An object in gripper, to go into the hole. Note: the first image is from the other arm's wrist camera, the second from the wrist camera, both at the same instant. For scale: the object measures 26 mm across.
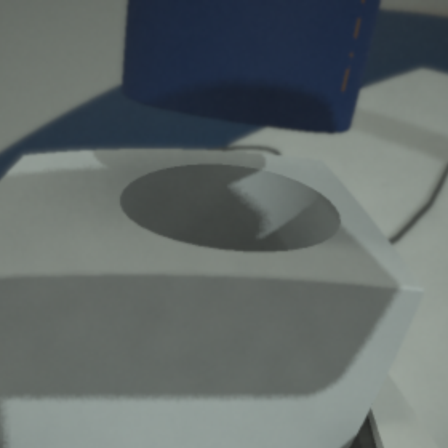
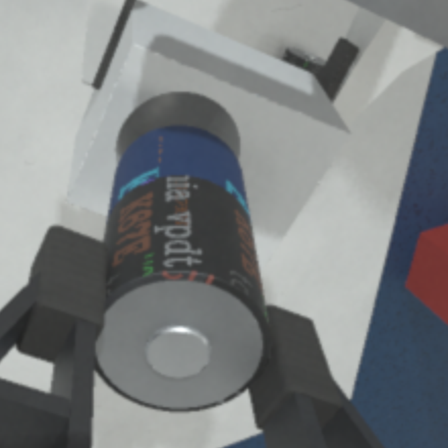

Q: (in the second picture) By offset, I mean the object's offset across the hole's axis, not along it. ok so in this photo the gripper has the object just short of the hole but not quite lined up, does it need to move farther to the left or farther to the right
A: farther to the right
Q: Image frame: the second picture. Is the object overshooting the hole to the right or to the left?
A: left
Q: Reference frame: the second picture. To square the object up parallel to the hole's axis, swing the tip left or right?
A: left
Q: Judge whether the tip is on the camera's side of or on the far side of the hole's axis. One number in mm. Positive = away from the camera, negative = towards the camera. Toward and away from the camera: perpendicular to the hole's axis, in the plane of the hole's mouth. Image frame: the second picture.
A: 2
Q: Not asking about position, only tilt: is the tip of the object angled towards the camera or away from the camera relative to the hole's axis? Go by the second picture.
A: away
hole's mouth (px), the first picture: (231, 198)
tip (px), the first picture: (236, 102)
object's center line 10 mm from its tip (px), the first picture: (249, 21)
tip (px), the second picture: (178, 185)
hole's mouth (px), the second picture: (177, 151)
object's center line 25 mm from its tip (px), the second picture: (178, 252)
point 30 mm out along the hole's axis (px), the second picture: (188, 226)
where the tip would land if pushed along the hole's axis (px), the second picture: (174, 159)
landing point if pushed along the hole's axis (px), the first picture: (228, 192)
